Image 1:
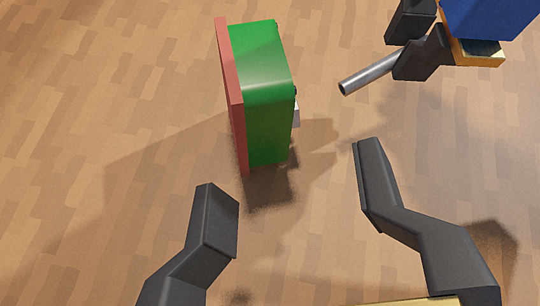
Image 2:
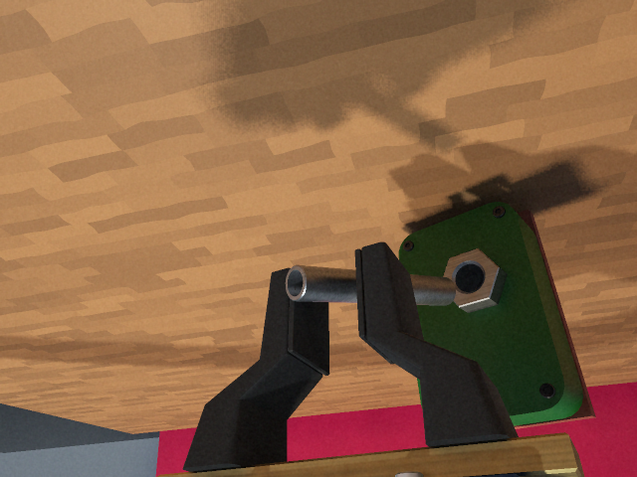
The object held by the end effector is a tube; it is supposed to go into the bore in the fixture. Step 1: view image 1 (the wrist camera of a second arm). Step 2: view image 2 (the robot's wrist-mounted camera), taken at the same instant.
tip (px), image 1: (342, 89)
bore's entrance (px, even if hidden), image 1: (295, 110)
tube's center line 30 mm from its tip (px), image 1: (388, 63)
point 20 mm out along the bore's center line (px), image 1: (329, 104)
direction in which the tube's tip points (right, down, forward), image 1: [-0.87, 0.48, -0.07]
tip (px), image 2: (444, 291)
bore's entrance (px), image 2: (468, 277)
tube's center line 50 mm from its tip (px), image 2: (315, 284)
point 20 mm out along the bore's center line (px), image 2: (443, 258)
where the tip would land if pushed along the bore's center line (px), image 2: (476, 311)
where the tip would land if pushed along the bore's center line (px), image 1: (297, 97)
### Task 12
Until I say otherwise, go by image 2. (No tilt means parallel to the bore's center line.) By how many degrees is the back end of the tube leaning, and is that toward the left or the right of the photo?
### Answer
15°, toward the left.
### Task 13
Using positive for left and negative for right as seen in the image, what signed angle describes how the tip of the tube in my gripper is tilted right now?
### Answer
-15°
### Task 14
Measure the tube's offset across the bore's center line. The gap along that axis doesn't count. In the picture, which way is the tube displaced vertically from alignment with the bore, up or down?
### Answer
Down
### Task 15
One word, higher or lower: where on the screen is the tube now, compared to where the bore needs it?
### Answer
lower
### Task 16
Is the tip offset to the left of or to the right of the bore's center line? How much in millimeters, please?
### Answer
right, 1.1 mm
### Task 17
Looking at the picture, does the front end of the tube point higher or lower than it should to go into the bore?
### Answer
higher
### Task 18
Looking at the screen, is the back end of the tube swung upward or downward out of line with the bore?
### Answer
downward
